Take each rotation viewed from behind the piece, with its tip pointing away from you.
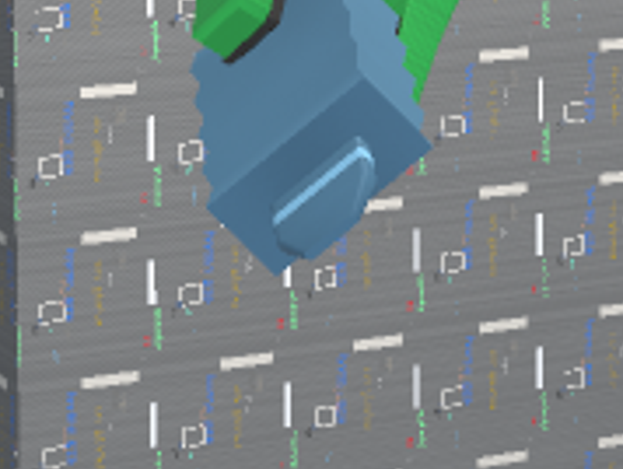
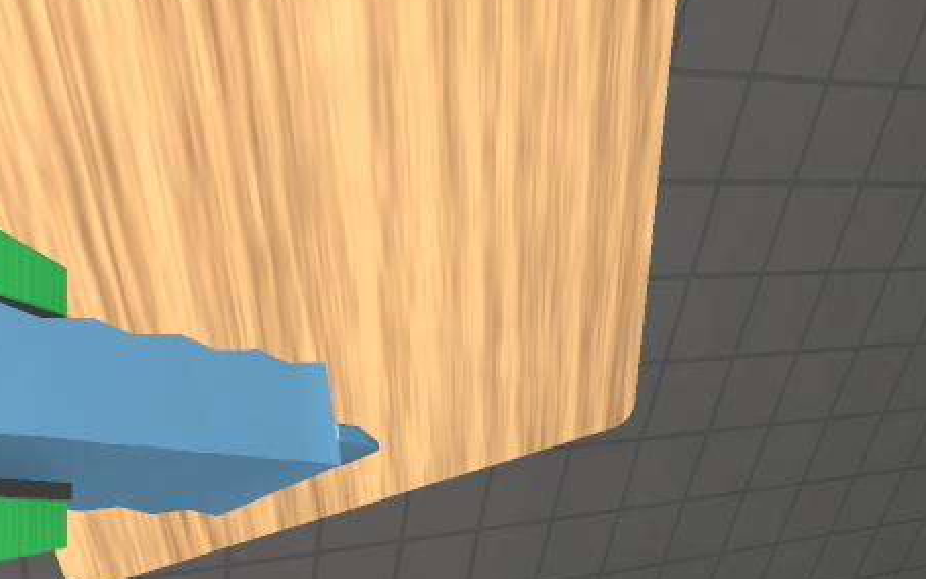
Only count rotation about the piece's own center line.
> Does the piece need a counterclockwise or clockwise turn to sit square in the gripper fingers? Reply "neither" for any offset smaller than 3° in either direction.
Clockwise
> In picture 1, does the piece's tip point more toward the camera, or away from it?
Toward
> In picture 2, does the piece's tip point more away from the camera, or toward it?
Away
